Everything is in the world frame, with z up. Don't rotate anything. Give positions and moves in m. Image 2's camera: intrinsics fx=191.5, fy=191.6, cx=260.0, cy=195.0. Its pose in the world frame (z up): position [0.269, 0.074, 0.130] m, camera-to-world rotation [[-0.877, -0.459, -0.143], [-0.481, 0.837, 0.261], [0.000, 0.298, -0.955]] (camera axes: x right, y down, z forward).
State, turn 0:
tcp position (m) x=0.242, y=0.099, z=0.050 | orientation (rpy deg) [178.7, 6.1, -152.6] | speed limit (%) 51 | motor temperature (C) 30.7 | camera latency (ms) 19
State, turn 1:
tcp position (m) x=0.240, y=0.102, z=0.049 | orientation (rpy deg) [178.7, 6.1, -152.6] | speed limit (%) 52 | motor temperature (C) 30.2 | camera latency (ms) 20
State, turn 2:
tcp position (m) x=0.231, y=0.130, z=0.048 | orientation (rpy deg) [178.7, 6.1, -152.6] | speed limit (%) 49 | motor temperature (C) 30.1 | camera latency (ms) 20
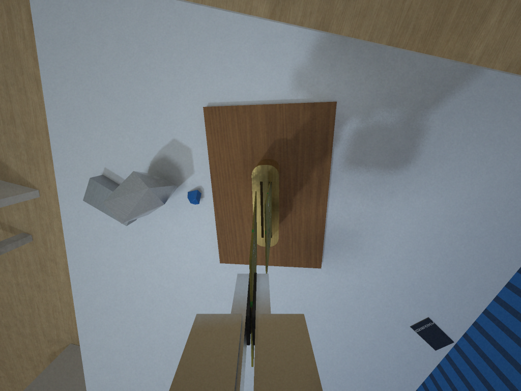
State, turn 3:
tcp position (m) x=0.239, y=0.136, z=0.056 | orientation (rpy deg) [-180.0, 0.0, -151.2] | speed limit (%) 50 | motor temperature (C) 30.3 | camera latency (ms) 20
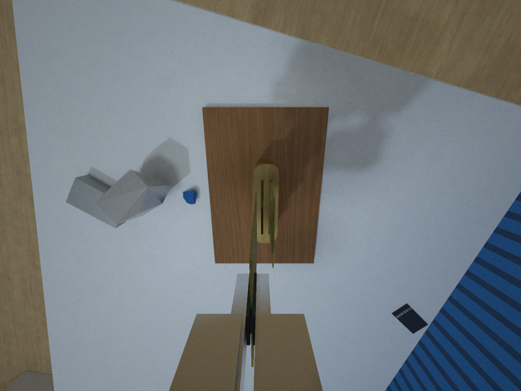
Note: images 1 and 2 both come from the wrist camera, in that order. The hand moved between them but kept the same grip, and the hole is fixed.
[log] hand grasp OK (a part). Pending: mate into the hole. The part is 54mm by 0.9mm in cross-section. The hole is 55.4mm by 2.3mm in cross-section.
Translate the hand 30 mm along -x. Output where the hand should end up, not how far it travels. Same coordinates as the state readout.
x=0.209, y=0.136, z=0.056
